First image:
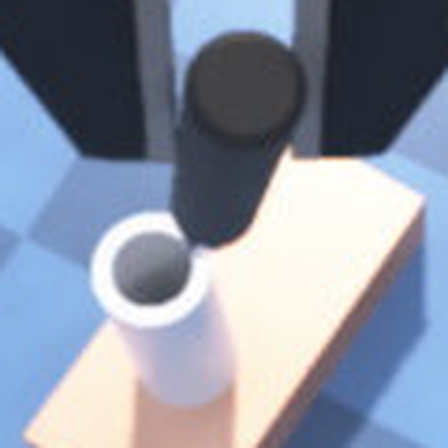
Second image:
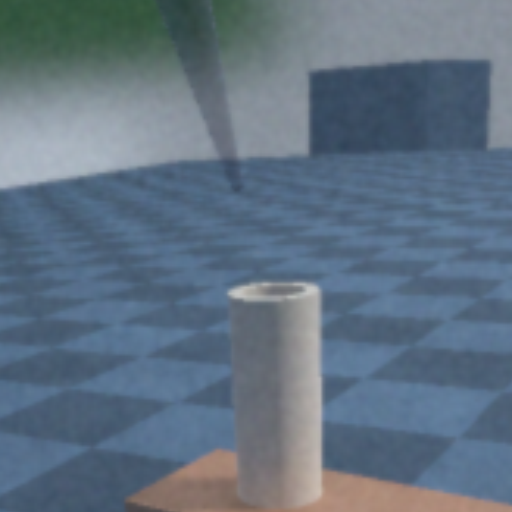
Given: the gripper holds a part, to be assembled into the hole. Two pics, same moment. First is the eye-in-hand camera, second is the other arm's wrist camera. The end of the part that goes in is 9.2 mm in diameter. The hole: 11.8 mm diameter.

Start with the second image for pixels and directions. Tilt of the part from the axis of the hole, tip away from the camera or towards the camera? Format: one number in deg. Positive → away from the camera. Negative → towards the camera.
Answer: 10

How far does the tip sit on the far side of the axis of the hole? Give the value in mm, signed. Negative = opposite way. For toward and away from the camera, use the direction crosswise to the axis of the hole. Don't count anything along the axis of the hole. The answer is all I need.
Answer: -9.4

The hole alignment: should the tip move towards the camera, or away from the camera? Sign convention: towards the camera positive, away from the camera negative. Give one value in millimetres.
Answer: -9.4

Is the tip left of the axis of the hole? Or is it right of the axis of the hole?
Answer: Left

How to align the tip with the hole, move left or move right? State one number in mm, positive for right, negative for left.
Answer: 5.4

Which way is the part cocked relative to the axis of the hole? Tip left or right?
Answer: Right

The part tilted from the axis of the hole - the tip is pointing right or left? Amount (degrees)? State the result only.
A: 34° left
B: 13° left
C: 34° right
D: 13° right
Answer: D

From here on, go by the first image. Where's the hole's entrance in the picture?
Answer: (151, 268)

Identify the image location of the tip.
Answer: (200, 254)

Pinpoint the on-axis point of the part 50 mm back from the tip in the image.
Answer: (220, 182)

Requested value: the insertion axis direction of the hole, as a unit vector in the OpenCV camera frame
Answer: [0.09, 0.41, 0.91]

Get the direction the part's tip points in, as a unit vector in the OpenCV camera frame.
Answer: [-0.07, 0.18, 0.98]

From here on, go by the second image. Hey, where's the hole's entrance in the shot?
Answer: (273, 290)

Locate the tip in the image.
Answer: (238, 188)

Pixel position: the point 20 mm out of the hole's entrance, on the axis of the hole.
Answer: (269, 175)

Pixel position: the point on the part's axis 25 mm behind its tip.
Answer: (192, 31)

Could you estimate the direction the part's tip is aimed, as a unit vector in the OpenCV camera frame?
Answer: [0.31, 0.83, 0.45]

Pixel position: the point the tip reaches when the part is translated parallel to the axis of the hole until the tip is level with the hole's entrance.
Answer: (242, 302)

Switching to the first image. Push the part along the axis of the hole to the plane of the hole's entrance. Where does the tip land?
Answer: (217, 305)

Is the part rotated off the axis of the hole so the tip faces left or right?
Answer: Left

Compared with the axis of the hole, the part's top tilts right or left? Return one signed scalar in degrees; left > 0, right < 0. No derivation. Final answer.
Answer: -4
